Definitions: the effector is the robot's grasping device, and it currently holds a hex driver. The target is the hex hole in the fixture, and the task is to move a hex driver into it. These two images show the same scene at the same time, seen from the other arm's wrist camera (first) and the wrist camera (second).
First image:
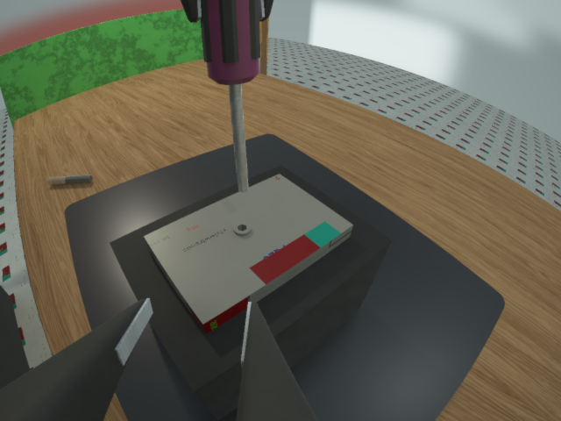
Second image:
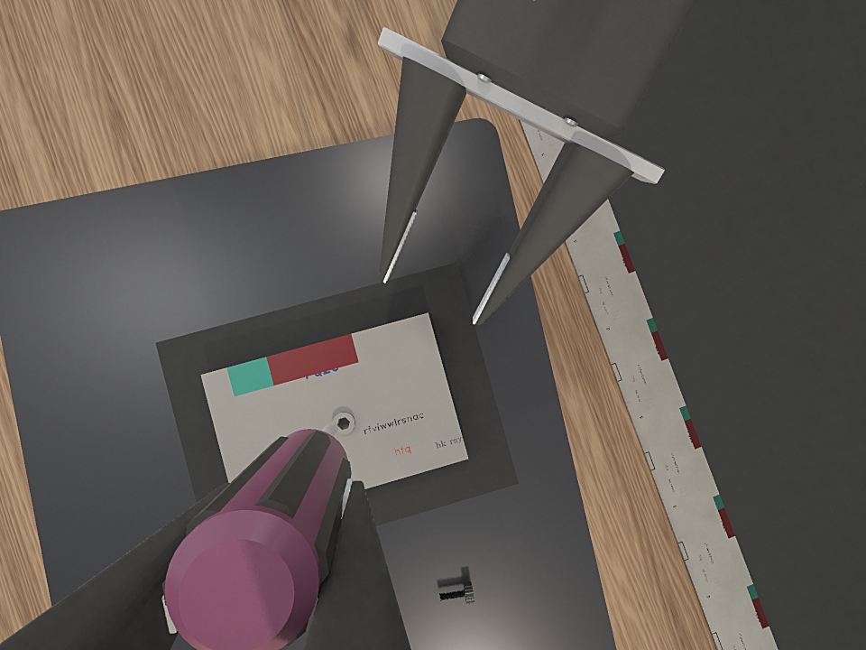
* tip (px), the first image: (243, 190)
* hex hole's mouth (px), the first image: (242, 227)
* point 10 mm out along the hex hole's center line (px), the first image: (241, 214)
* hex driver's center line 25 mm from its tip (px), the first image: (239, 147)
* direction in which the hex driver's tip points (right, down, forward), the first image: [0.01, 0.75, 0.66]
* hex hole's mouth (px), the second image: (343, 423)
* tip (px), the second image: (332, 427)
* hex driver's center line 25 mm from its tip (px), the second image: (324, 440)
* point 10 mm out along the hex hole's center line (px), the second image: (340, 427)
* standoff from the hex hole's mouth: 0.029 m
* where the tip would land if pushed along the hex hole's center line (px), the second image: (342, 417)
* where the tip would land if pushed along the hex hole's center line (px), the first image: (245, 230)

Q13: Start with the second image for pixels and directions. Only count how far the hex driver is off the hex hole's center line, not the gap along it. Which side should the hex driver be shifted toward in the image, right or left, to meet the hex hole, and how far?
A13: Right, 1 mm

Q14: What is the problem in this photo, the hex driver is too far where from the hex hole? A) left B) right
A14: A

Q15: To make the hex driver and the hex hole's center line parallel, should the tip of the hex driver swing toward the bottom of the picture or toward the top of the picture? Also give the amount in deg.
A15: 1 degree down

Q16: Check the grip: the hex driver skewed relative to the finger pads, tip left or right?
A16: left

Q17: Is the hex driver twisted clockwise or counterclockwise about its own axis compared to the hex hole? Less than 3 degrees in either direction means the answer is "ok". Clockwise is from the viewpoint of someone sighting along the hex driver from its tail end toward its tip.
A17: clockwise

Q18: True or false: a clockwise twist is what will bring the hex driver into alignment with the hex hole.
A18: False

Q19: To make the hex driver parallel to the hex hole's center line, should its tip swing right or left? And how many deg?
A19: 3 degrees right

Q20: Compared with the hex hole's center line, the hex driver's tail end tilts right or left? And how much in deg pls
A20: 3 degrees right

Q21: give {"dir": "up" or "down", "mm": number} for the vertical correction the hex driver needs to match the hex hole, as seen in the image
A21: {"dir": "down", "mm": 3}

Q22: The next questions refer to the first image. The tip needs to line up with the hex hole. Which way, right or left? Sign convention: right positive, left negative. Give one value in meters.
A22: -0.002

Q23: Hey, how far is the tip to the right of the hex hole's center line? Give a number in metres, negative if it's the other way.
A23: 0.002
